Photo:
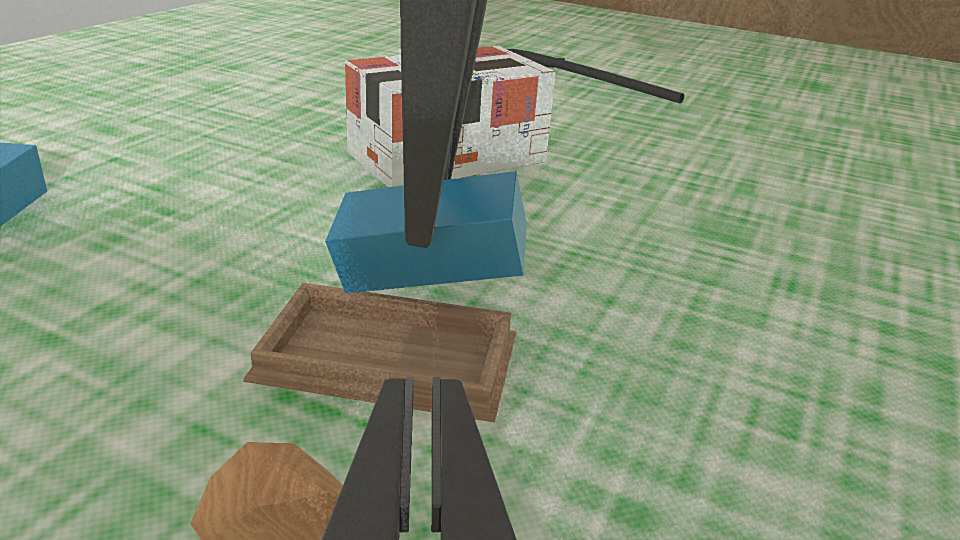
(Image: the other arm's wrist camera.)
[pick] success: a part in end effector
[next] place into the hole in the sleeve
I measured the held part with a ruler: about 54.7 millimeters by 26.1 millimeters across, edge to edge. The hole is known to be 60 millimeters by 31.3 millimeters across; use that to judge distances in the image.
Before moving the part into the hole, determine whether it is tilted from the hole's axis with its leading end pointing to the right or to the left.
right
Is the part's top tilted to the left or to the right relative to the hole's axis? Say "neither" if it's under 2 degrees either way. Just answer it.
left
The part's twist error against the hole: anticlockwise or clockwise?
The twist error is anticlockwise.
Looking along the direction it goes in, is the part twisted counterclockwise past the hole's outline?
Yes.
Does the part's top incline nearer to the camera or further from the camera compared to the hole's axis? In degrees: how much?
6 degrees nearer
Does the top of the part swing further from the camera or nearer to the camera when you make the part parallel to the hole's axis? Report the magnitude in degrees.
6 degrees further
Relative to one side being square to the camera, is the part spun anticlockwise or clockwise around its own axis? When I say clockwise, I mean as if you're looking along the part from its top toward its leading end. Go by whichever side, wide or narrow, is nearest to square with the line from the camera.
clockwise
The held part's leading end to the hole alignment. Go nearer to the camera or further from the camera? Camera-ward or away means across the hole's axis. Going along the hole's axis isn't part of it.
nearer
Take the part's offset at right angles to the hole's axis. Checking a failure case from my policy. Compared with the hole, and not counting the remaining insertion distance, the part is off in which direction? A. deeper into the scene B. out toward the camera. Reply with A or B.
A
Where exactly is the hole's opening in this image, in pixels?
(388, 331)
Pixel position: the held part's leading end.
(438, 259)
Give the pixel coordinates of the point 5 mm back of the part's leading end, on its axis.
(434, 246)
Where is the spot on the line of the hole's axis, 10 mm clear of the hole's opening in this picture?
(388, 303)
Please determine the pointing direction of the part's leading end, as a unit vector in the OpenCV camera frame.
[0.19, 0.78, 0.59]
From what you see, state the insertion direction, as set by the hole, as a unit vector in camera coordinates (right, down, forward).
[-0.06, 0.86, 0.50]
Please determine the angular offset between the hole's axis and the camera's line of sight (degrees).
55
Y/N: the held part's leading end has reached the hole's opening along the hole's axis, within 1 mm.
no
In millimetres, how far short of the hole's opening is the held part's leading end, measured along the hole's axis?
14 mm
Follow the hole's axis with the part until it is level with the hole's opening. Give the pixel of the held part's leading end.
(436, 296)
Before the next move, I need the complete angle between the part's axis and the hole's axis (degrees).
16
